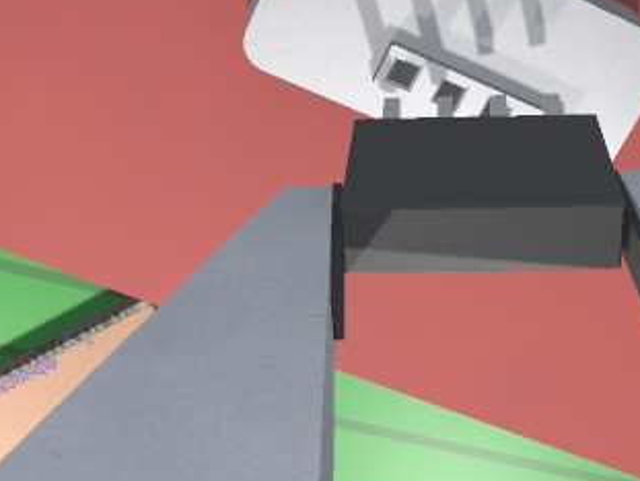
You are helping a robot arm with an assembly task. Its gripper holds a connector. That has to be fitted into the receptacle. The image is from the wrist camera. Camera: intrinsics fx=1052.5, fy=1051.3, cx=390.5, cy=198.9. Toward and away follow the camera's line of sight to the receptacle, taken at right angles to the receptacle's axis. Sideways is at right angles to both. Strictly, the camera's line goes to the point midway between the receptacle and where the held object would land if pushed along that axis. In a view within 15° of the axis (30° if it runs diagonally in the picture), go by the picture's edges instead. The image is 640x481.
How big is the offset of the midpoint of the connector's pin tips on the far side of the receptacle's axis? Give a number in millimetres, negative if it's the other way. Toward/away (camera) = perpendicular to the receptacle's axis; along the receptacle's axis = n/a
-1.7

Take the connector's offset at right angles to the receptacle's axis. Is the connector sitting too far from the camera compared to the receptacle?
No

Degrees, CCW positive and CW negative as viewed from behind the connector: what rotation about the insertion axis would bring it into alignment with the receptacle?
-28.0°

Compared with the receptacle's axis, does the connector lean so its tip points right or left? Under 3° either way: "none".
right

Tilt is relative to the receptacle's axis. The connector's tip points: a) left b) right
b

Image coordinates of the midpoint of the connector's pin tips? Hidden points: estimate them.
x=471, y=102

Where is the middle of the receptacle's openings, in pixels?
x=472, y=104

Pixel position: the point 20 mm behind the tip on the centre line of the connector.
x=475, y=160

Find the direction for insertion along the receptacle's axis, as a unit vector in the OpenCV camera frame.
[-0.07, -0.43, 0.90]

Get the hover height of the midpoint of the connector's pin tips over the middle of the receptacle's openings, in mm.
3.4

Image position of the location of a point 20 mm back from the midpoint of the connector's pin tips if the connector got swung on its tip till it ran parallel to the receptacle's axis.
x=491, y=154

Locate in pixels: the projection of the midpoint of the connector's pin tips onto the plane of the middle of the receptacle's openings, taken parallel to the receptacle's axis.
x=468, y=95
